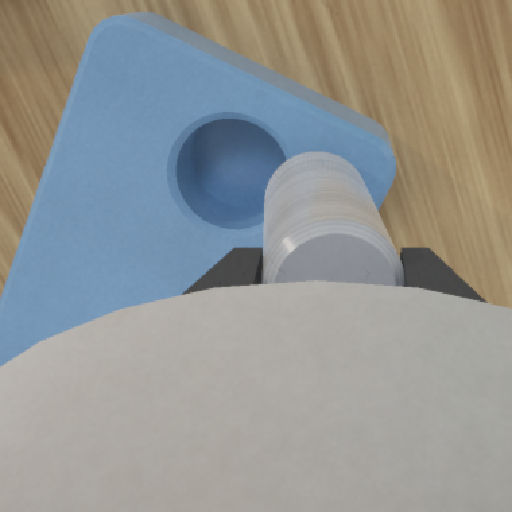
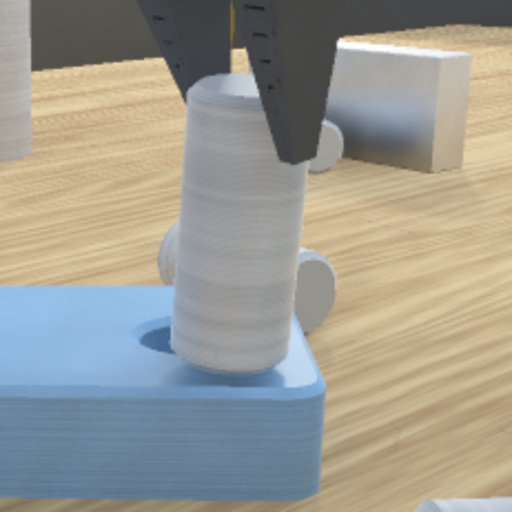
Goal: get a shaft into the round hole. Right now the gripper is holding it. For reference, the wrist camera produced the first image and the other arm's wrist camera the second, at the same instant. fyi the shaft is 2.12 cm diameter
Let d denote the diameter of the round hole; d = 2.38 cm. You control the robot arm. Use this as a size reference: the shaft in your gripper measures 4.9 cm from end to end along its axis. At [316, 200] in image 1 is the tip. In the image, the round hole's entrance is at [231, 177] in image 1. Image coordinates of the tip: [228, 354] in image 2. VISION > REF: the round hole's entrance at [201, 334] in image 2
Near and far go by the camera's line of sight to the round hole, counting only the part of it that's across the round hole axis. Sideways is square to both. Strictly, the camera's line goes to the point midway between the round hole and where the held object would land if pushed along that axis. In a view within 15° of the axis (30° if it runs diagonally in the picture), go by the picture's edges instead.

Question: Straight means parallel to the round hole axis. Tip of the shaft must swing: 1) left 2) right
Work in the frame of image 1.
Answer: 2
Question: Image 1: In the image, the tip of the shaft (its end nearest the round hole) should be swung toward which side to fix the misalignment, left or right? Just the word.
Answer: right
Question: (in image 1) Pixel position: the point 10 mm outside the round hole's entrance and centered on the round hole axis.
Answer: [223, 189]
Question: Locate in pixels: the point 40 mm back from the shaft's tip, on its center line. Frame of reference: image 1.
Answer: [330, 270]
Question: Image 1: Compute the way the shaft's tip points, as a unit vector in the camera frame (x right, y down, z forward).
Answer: [-0.09, -0.37, 0.93]
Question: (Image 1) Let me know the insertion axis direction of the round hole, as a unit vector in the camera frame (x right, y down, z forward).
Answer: [0.01, -0.37, 0.93]
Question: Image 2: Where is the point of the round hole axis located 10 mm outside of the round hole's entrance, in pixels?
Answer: [202, 284]
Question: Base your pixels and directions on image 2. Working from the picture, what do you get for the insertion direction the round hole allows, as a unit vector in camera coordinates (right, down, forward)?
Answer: [0.01, 0.95, 0.31]
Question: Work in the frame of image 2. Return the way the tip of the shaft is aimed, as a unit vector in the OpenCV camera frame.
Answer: [-0.03, 0.92, 0.39]
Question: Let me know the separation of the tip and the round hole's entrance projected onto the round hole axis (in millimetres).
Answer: 1.9 mm
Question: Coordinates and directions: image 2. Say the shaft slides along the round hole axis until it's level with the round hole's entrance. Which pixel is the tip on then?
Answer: [227, 364]
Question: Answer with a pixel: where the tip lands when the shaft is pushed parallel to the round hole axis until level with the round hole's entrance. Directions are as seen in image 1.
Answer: [316, 197]
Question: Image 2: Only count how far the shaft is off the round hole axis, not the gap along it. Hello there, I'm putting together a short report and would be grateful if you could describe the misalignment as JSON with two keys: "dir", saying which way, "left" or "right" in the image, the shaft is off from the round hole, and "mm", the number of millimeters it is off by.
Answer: {"dir": "right", "mm": 5.1}
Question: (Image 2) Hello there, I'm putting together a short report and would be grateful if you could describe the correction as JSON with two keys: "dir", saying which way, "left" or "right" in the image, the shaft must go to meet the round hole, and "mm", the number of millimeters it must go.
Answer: {"dir": "left", "mm": 5.1}
